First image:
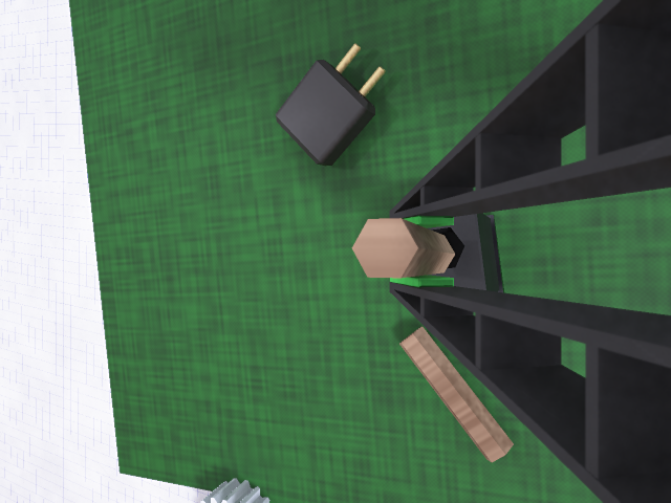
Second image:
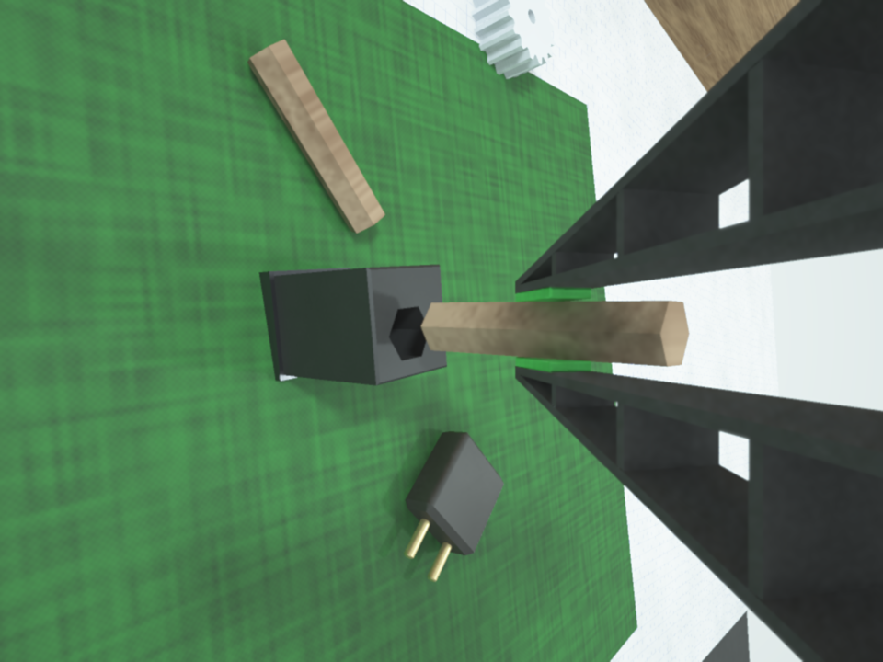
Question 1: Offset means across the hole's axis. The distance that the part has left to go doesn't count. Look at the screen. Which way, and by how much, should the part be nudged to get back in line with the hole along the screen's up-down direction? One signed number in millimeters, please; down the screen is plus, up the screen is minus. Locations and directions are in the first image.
-2 mm
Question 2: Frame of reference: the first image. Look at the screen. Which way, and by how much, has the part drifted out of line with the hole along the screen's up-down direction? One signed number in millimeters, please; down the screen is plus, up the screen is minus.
+2 mm
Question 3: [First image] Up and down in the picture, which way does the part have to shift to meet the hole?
Up
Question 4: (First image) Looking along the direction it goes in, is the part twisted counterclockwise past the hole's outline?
No.
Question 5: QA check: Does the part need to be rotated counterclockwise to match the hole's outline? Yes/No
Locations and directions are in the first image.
Yes
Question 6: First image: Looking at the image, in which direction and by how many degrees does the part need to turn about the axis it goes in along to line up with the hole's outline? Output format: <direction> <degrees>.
counterclockwise 7
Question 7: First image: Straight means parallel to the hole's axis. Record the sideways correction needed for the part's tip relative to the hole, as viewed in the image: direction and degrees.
Right, 4°
